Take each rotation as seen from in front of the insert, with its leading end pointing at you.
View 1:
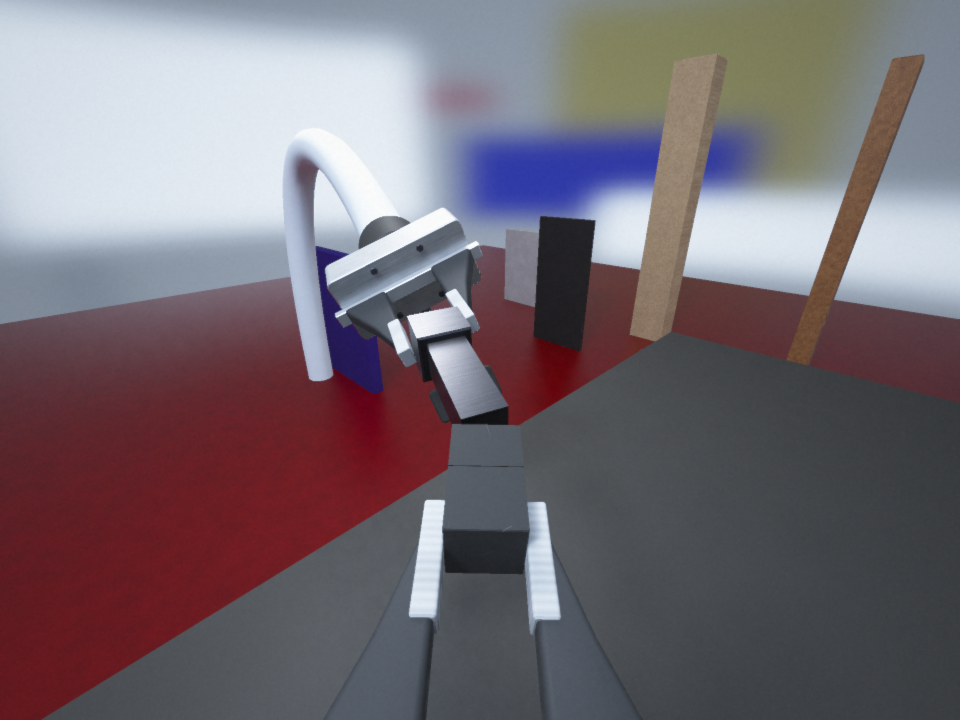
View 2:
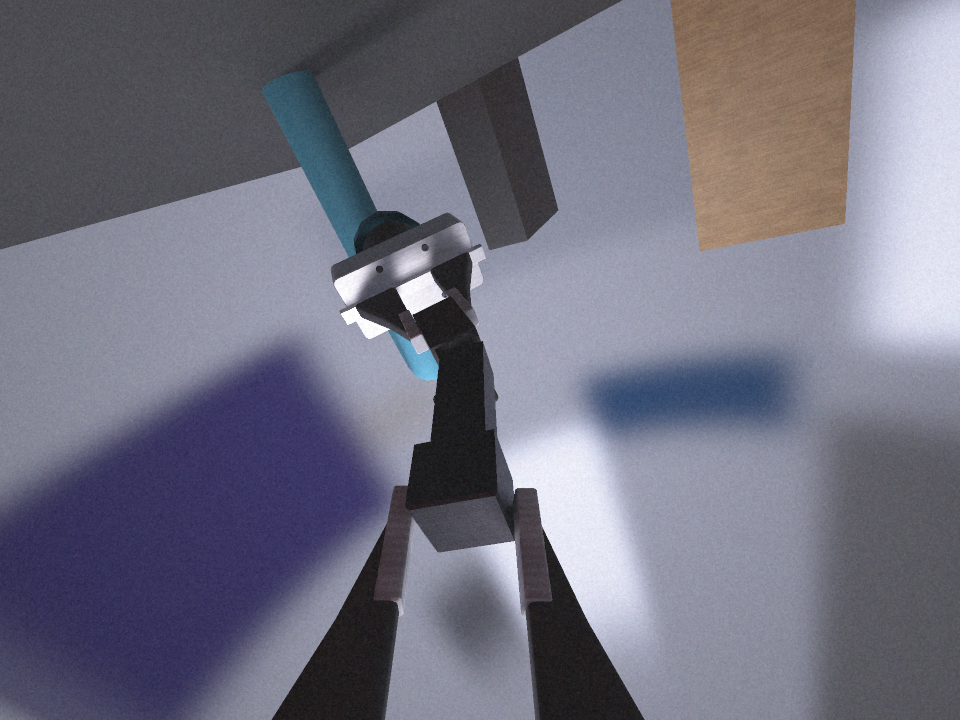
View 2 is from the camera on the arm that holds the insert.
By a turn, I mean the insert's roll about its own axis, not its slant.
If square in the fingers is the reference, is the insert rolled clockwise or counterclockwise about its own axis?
clockwise

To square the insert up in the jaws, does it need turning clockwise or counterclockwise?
counterclockwise

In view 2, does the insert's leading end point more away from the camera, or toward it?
away
